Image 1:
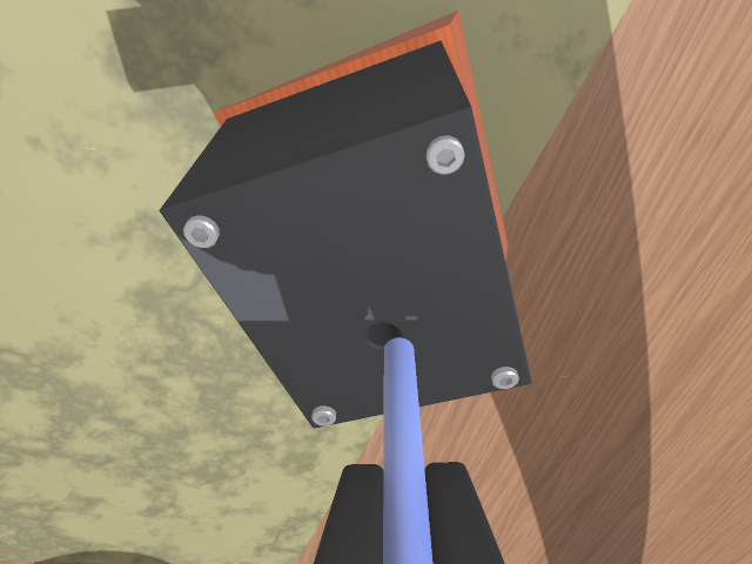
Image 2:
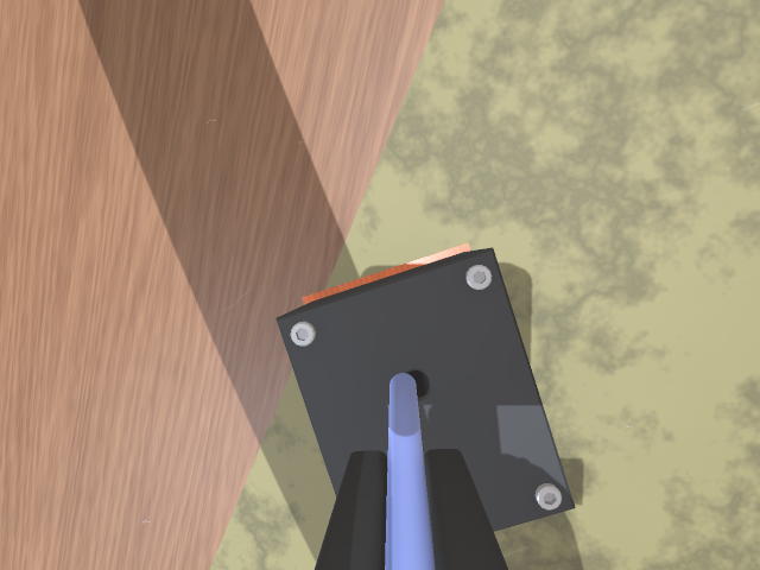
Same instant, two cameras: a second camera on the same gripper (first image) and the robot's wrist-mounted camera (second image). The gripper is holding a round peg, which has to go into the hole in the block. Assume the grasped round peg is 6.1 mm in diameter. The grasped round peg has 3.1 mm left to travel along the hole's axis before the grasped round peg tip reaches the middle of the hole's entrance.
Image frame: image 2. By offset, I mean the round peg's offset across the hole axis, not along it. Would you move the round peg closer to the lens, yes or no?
No
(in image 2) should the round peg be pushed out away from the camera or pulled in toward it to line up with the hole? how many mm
pushed out away from the camera, 1.1 mm
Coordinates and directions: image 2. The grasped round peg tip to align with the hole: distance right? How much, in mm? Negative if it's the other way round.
3.1
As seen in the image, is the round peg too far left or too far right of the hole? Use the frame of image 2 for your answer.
Too far left
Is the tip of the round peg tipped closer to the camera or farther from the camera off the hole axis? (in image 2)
closer
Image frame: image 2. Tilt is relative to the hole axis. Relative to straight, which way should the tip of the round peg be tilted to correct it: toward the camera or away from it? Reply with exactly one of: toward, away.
away
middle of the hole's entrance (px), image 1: (383, 336)
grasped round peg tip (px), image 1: (398, 350)
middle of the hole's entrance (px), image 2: (416, 385)
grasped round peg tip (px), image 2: (402, 385)
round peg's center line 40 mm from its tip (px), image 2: (407, 512)
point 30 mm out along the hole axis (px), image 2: (423, 435)
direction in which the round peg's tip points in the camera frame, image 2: [0.03, -0.23, 0.97]
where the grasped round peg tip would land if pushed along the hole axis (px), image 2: (402, 381)
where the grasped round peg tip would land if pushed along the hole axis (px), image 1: (398, 339)
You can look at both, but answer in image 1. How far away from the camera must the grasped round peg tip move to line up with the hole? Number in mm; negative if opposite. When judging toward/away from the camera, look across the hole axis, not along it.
-0.9
